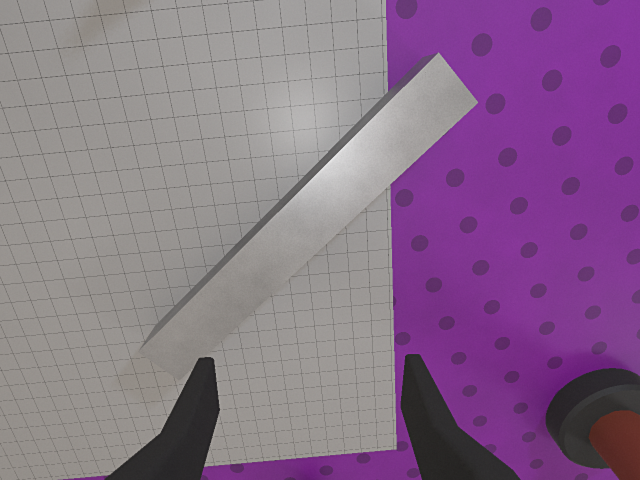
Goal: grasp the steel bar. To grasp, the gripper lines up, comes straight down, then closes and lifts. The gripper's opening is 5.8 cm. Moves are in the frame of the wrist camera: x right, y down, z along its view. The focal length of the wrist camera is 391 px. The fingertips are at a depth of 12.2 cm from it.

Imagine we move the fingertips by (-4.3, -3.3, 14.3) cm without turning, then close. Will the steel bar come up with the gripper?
No

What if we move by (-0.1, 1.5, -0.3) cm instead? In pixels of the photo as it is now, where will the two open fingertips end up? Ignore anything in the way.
(211, 438) and (401, 433)

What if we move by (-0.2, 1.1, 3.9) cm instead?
(236, 376) and (377, 373)
